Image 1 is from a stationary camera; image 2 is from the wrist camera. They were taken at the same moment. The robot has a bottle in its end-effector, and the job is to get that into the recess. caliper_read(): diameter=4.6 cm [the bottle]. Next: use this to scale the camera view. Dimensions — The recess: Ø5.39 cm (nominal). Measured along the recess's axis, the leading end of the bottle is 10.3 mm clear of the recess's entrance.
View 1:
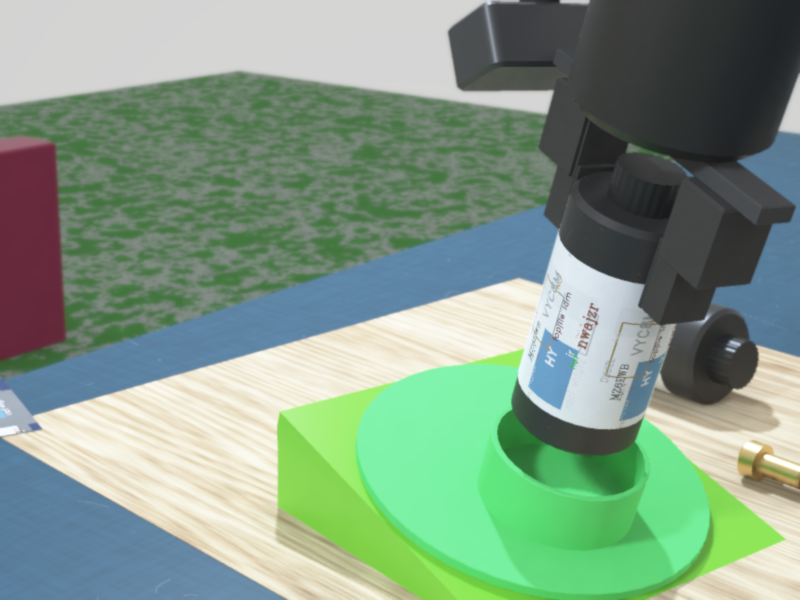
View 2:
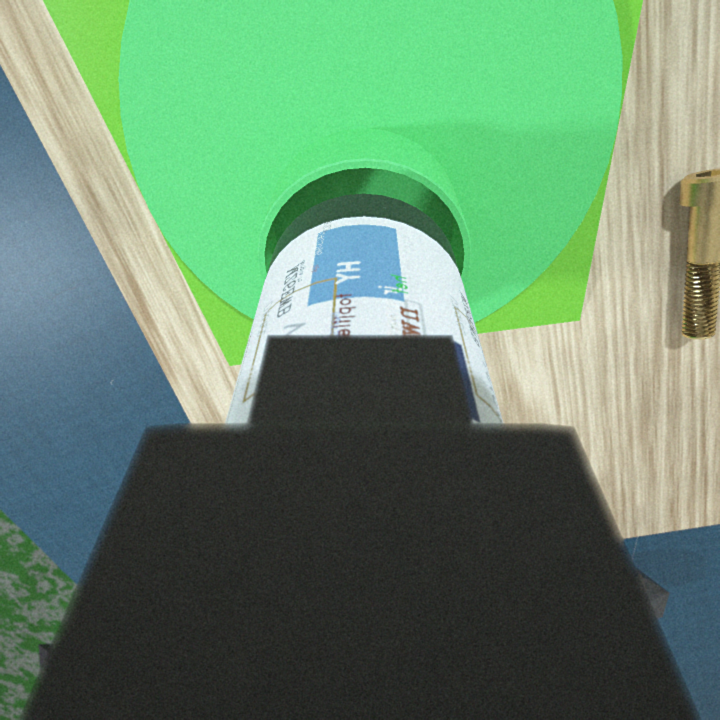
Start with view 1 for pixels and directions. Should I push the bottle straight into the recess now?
Yes. It's lined up and straight, so slide it straight in.
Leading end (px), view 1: (573, 418)
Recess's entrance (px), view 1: (571, 447)
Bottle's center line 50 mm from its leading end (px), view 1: (611, 298)
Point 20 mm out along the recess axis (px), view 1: (585, 401)
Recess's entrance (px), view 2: (364, 268)
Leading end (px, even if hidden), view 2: (363, 279)
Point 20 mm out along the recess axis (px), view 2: (364, 312)
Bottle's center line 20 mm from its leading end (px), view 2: (363, 330)
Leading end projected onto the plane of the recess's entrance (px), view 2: (363, 258)
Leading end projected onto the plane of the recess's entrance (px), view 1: (565, 442)
